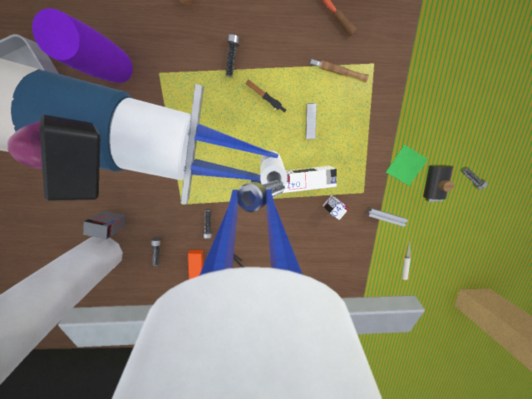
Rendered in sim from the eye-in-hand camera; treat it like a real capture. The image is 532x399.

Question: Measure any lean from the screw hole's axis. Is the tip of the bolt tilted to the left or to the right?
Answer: The tip is tilted to the right.
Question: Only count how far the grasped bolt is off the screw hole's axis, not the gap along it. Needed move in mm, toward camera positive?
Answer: 4.4 mm
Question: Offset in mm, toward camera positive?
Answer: -4.4 mm
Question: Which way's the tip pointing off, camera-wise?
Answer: Away from the camera.
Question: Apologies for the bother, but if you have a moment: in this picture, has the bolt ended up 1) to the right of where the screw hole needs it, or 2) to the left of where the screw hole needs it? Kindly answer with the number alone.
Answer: 1
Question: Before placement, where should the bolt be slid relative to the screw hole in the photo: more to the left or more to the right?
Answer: It should be slid more to the left.
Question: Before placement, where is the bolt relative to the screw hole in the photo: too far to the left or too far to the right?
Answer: It's too far to the right.
